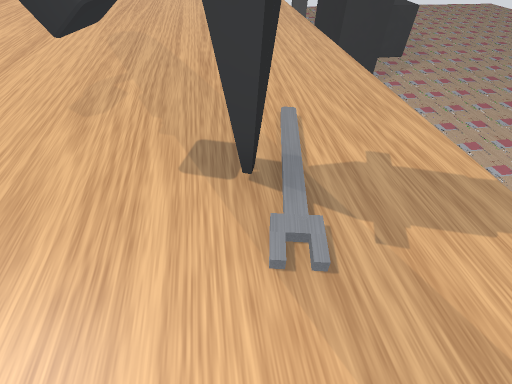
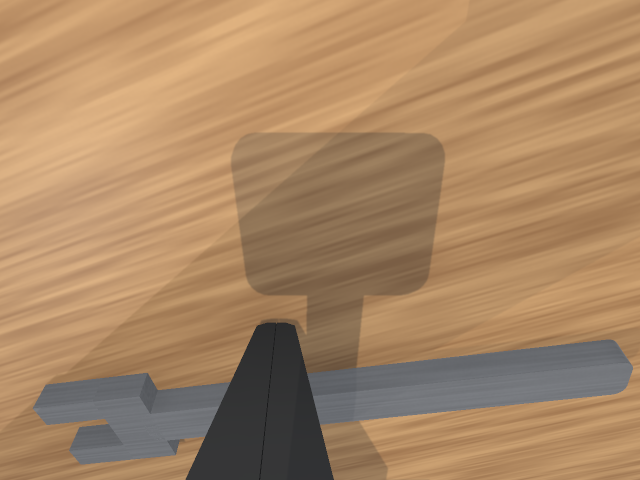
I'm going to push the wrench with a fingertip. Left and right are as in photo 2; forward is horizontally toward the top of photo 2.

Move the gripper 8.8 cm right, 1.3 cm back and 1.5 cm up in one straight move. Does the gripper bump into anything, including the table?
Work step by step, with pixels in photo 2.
Path of the gripper's tip: (276, 329) to (616, 405)
Height above the table: 0.4 cm to 2.0 cm
Nothing is in the way.
Answer: No

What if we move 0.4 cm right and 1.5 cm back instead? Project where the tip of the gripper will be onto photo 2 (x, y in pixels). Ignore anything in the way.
(293, 367)
